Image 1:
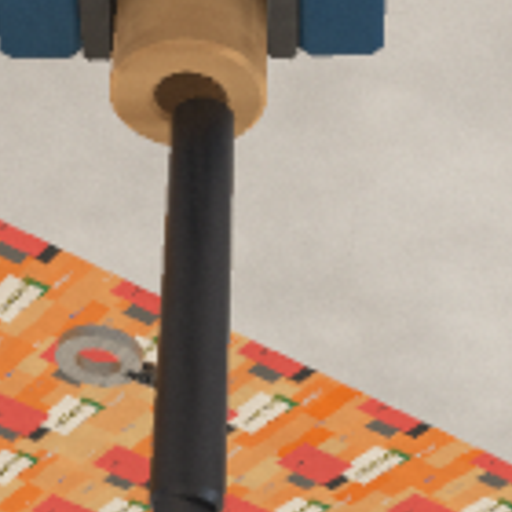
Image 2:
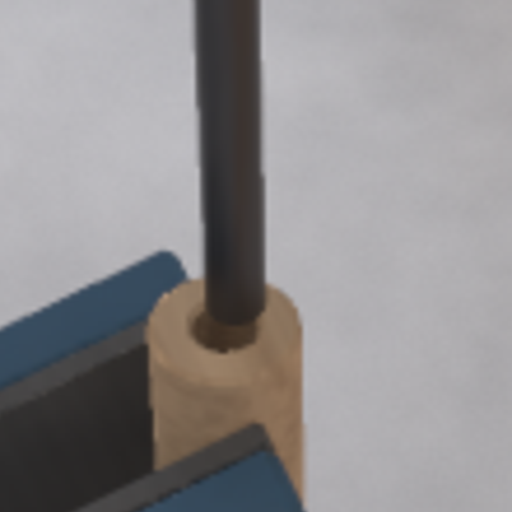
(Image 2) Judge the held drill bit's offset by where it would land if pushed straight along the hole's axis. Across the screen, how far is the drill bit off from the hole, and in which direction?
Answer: 1 mm to the right
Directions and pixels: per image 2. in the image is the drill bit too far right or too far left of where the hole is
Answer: too far right
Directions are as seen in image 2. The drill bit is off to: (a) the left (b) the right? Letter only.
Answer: b
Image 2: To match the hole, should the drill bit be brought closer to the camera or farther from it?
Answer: Closer
